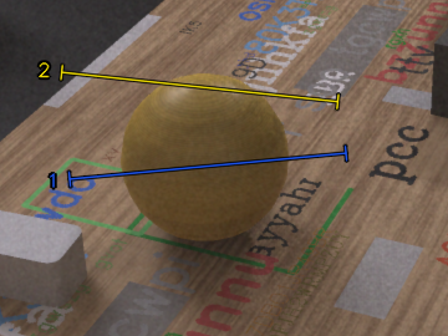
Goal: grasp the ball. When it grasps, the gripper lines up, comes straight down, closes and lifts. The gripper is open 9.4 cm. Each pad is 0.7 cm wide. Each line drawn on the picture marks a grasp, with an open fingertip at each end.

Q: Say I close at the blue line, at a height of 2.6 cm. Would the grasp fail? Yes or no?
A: No
